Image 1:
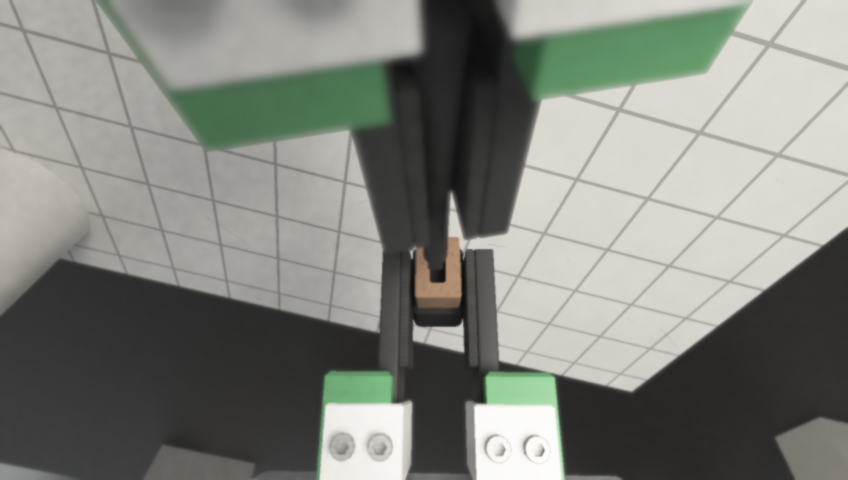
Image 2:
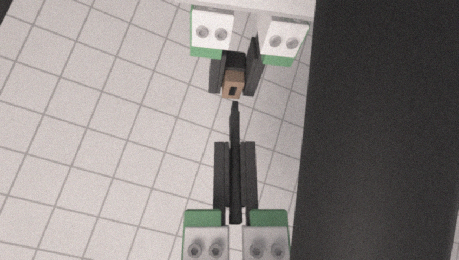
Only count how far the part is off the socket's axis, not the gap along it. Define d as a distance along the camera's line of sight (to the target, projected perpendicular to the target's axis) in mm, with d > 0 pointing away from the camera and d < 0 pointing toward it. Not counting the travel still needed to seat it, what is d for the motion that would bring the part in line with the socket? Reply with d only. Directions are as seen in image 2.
1
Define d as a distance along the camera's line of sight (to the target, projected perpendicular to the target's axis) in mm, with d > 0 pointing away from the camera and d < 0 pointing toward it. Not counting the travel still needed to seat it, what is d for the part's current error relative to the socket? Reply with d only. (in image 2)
-1
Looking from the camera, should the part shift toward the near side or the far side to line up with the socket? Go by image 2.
Far side
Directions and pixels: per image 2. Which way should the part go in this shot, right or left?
It should go left.
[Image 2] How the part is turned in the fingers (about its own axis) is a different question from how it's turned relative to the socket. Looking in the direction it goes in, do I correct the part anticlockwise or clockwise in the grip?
anticlockwise
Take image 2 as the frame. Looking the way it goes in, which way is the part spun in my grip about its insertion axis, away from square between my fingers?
Clockwise
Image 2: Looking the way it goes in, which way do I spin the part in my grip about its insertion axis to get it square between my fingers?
Counterclockwise
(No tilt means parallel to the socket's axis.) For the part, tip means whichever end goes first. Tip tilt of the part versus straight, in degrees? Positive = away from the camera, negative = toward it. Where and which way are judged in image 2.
+4.5°
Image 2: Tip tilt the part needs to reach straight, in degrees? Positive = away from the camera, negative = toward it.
-4.5°
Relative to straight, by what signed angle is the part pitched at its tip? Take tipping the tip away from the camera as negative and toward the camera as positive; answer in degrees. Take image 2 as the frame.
-4.5°
